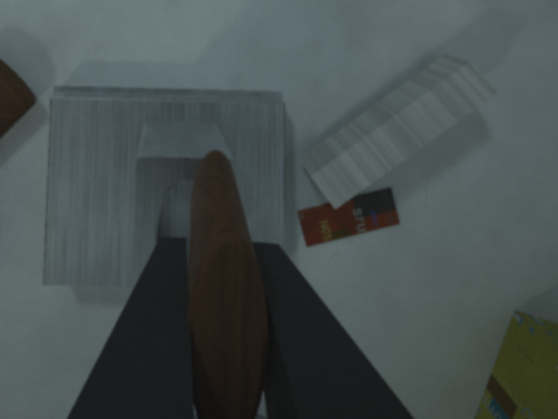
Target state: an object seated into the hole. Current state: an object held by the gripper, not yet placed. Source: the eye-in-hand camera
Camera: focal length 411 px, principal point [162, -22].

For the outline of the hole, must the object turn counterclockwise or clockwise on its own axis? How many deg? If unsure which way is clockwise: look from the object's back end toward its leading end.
Counterclockwise, 1°
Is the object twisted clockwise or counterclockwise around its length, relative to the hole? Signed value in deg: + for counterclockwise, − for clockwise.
-1
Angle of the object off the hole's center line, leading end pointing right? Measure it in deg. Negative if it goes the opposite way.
4
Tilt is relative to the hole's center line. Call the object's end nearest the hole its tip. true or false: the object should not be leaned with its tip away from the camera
true
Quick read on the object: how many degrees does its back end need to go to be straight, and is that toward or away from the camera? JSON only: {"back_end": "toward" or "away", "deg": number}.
{"back_end": "away", "deg": 3}
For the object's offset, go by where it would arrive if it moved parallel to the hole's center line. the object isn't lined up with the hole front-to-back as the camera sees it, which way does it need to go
back, away from the camera
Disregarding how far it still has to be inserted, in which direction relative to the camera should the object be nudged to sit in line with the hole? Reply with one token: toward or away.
away
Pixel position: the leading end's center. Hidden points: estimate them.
[214, 209]
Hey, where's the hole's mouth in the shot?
[184, 243]
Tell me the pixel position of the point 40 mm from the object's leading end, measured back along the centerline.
[223, 303]
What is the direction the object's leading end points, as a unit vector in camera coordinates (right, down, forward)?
[0.08, 0.12, 0.99]
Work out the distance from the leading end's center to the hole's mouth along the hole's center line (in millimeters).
13 mm
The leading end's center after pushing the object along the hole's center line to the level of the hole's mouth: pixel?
[209, 189]
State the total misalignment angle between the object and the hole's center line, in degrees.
5°
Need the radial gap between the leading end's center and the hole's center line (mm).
18 mm
